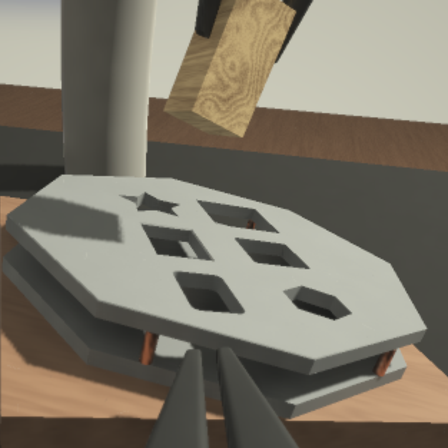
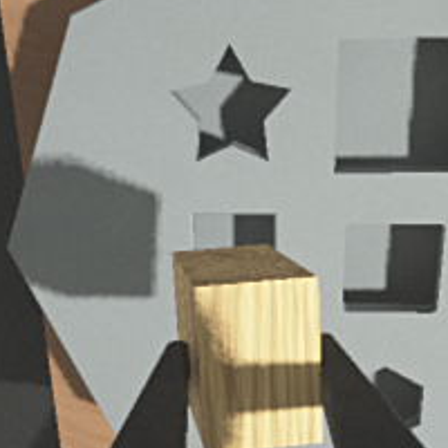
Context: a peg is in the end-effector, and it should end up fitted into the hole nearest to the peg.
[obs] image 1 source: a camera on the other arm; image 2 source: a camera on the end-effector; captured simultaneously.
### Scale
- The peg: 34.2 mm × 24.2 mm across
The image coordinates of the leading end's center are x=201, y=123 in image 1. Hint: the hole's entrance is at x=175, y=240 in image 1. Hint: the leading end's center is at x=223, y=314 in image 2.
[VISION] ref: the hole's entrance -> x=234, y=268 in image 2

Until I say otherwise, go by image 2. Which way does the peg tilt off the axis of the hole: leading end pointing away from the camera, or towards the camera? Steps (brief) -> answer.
Leading end at x=223, y=314
30 mm back along its center line: x=243, y=343
If it were straight, that would be at x=211, y=371
The difference has a component of 30.7 px towards the camera
At about 3.96 px/mm, that's 30.7 / 3.96 = 7.8 mm
Its back end leans asin(7.8 / 30) = 15° that way, so its leading end points away from the camera
Answer: Away
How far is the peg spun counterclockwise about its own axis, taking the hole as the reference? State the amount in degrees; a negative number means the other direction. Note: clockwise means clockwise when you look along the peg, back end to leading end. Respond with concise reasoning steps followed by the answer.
Across its leading end, its midline runs from x=176, y=318 to x=269, y=310
Matched to the hole, that would run from x=176, y=317 to x=270, y=311
So it's rolled about 1° counterclockwise
Answer: 1
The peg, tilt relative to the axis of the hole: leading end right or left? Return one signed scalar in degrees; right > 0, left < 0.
-11
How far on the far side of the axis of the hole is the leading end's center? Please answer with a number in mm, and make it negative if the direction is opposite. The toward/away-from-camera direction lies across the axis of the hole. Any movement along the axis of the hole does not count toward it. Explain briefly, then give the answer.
Image 2: leading end at x=223, y=314, hole at x=234, y=268
Image 1: leading end at x=201, y=123, hole at x=175, y=240
Let g be the gap along the axis, d the offset away from image 2's camera, and s the offset to the right in image 2
s ≈ -0.3 mm
In image 2 it looks 12.0 mm out along the axis: 0.38 g + 0.93 d = 12.0
In image 1 it looks 49.4 mm out along the axis: 0.94 g - 0.33 d + 0.04 s = 49.4
Solving: g = 49.9 mm, d = -7.5 mm
Answer: -7.5
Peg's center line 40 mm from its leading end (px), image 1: x=240, y=26
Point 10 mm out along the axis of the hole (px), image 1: x=180, y=219
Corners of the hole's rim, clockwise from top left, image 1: x=140, y=222, x=191, y=229, x=213, y=260, x=157, y=253
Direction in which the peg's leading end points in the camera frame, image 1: [-0.39, 0.89, 0.22]
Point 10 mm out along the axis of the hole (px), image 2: x=231, y=280
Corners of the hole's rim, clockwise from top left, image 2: x=192, y=214, x=274, y=214, x=274, y=319, x=196, y=318
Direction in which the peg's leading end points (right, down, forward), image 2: [-0.12, -0.23, 0.97]
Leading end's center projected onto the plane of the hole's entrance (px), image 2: x=237, y=246
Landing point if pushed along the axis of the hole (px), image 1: x=174, y=234
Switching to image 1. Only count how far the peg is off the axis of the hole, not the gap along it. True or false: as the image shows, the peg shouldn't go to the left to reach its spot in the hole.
True
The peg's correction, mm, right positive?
1.3 mm
